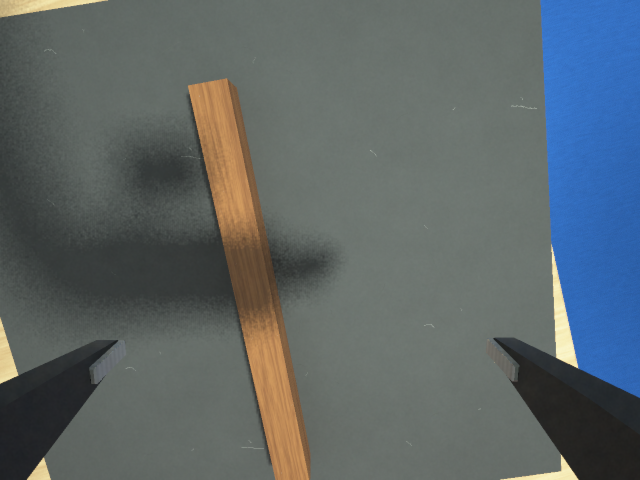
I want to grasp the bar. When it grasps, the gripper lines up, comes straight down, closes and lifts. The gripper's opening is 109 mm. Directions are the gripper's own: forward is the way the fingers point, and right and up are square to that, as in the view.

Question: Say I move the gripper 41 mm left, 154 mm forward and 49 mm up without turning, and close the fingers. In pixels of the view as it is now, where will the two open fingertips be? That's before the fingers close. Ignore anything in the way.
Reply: (162, 170) and (331, 170)

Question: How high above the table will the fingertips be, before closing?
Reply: 9 mm

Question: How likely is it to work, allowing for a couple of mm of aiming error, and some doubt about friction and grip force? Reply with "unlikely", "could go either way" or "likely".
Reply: likely

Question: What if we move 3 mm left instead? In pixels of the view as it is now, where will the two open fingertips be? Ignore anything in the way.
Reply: (116, 347) and (476, 345)

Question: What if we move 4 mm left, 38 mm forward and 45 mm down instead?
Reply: (167, 408) and (430, 406)
